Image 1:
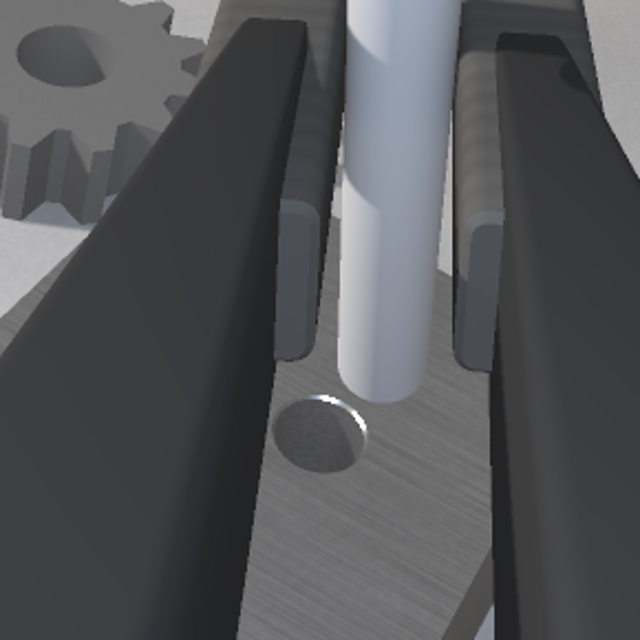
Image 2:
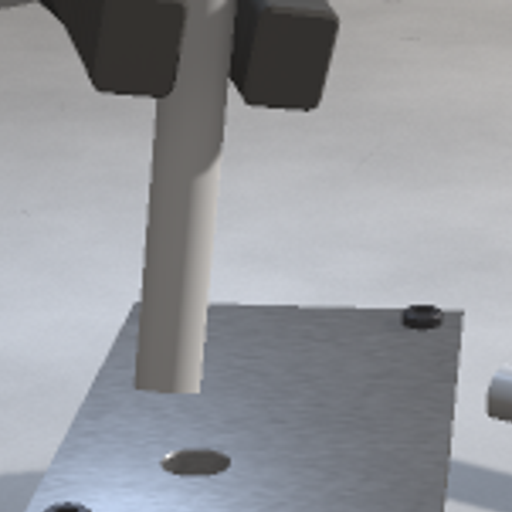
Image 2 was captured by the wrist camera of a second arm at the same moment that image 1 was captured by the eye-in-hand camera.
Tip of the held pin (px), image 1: [383, 361]
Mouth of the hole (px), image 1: [320, 433]
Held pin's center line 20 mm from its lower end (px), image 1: [391, 217]
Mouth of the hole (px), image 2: [195, 462]
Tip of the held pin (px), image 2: [166, 390]
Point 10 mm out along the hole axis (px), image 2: [196, 378]
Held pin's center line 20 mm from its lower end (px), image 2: [183, 200]
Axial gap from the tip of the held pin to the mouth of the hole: 9.2 mm
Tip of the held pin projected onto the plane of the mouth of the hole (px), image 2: [166, 467]
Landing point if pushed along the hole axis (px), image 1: [361, 438]
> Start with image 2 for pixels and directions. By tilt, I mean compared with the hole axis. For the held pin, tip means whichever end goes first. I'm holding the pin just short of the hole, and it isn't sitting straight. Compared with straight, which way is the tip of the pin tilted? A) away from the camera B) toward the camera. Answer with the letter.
B
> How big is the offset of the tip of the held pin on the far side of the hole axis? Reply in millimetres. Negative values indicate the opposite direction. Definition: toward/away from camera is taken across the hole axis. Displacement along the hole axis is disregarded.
-1.2
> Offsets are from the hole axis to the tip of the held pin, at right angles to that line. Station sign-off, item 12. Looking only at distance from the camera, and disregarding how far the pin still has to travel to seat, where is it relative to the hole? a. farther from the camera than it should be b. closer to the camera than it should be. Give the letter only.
b
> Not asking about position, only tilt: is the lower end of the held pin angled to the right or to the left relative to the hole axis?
Left
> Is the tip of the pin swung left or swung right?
It's swung left.
